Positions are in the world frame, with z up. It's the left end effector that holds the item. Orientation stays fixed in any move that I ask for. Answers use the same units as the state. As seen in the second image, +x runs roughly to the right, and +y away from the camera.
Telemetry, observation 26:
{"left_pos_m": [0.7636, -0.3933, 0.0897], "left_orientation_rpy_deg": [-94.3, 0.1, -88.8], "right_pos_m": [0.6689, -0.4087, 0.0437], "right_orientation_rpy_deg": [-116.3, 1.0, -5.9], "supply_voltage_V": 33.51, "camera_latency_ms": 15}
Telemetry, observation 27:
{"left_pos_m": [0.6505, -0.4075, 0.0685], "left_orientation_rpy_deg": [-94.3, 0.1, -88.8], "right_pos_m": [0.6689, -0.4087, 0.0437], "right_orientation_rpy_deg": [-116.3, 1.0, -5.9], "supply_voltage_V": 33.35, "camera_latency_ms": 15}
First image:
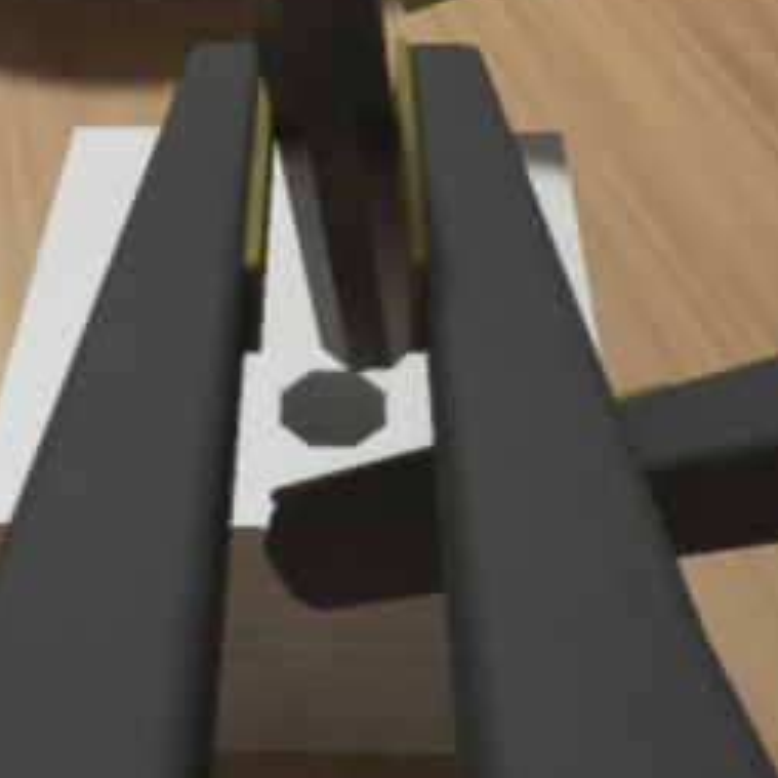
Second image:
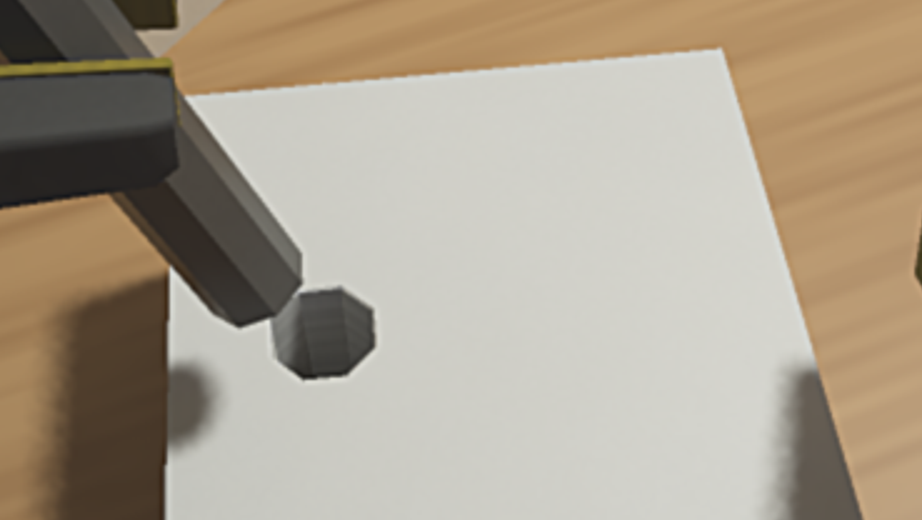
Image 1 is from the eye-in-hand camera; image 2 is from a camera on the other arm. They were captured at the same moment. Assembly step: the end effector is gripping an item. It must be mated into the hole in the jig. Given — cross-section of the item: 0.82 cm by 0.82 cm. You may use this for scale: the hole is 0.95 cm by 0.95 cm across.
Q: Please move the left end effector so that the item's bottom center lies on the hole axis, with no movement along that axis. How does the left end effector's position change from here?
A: [0.0044, 0.0031, 0.0000]
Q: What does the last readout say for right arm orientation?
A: [-116.3, 1.0, -5.9]
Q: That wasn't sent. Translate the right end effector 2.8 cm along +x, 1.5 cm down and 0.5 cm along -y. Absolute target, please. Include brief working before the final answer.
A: Now at [0.6689, -0.4087, 0.0437]
Move by [0.0280, -0.0050, -0.0150]
x: 0.6689 + 0.0280 = 0.6969
y: -0.4087 - 0.0050 = -0.4137
z: 0.0437 - 0.0150 = 0.0287
Final answer: [0.6969, -0.4137, 0.0287]
